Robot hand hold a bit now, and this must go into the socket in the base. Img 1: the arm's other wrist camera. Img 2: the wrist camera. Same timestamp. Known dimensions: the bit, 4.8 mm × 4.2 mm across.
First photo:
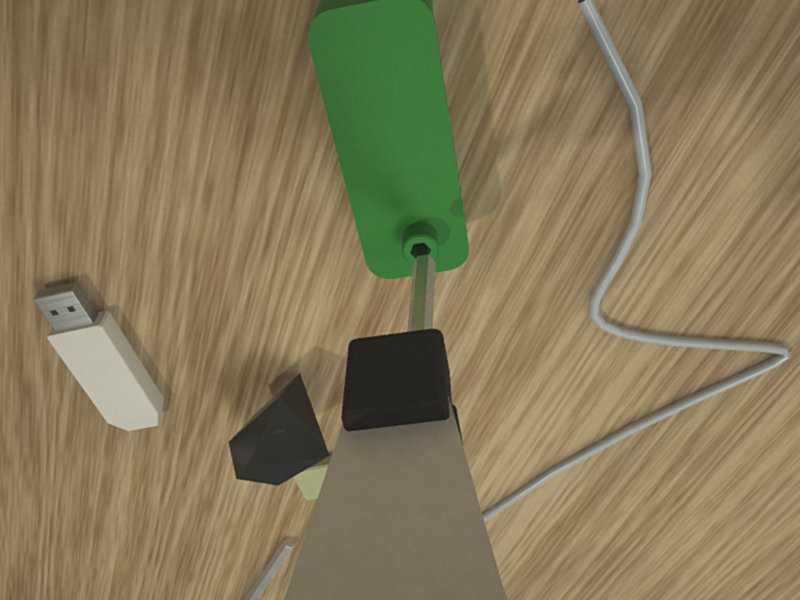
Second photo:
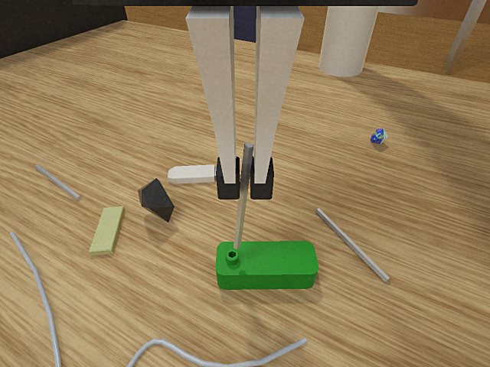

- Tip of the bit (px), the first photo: [424, 263]
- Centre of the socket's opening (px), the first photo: [420, 251]
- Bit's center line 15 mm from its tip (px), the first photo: [422, 299]
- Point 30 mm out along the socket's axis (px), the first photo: [422, 334]
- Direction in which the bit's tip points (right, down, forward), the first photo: [0.06, -0.53, 0.85]
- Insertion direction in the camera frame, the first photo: [0.01, -0.60, 0.80]
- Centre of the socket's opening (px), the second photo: [232, 254]
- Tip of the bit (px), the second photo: [236, 246]
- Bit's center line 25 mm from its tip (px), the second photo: [240, 218]
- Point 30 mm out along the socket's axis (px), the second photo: [230, 223]
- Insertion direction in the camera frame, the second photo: [0.00, 0.74, 0.67]
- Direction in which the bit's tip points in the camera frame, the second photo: [-0.09, 0.76, 0.64]
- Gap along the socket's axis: 10 mm
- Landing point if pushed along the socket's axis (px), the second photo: [237, 256]
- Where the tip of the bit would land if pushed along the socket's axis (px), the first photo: [423, 238]

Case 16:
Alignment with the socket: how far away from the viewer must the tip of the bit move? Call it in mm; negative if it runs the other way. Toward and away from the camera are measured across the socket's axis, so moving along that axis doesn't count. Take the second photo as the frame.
1

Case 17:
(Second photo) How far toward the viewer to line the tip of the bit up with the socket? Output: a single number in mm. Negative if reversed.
-1

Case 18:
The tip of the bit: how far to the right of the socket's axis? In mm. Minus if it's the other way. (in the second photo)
3

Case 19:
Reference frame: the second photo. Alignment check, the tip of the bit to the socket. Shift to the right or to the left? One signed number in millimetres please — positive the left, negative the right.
3

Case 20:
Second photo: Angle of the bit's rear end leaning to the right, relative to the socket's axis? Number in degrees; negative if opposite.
5

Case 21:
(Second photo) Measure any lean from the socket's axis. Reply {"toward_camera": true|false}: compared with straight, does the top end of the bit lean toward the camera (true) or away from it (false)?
{"toward_camera": false}
